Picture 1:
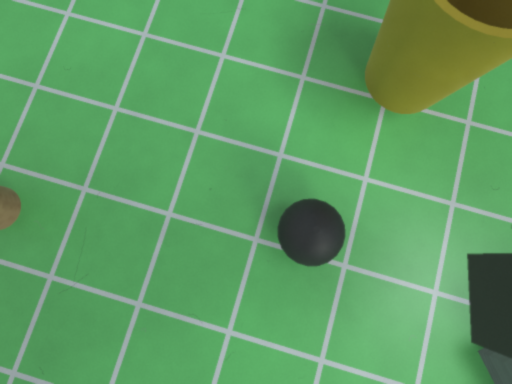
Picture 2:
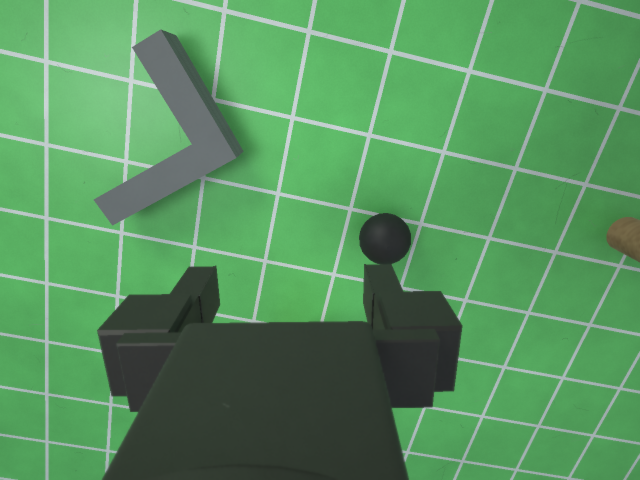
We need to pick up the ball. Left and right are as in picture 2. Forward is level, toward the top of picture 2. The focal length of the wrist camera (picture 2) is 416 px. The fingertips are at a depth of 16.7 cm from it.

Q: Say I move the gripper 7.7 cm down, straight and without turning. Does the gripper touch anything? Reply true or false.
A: false

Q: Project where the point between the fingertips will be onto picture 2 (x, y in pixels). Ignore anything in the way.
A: (298, 225)

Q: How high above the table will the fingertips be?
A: 4.5 cm
